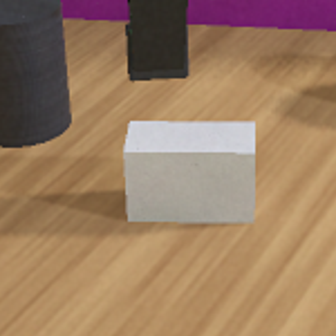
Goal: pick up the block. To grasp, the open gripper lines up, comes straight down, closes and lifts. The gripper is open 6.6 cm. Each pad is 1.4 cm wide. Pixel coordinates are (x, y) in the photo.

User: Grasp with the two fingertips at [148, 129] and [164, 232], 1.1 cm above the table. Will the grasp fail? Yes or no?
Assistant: No
